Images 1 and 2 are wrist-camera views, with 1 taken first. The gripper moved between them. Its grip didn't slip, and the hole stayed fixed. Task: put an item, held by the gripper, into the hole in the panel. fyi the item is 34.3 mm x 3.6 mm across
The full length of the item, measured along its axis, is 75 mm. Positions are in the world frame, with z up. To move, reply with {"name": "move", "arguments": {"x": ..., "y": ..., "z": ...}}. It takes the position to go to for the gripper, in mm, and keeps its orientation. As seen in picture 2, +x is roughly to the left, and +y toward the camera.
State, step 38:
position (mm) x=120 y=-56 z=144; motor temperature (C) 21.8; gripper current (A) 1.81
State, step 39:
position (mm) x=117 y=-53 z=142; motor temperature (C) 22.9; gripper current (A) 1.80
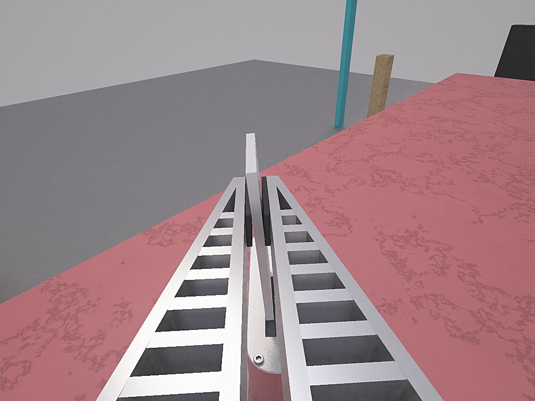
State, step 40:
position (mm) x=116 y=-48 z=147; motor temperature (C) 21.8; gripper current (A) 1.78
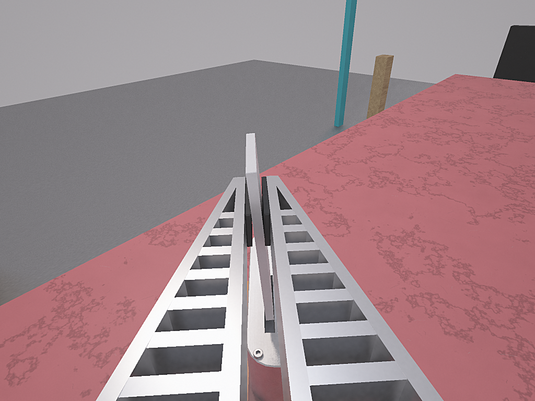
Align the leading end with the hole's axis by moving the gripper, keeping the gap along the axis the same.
{"name": "move", "arguments": {"x": 116, "y": -47, "z": 147}}
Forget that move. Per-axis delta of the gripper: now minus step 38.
x=-4 y=8 z=3
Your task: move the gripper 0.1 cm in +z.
{"name": "move", "arguments": {"x": 116, "y": -48, "z": 148}}
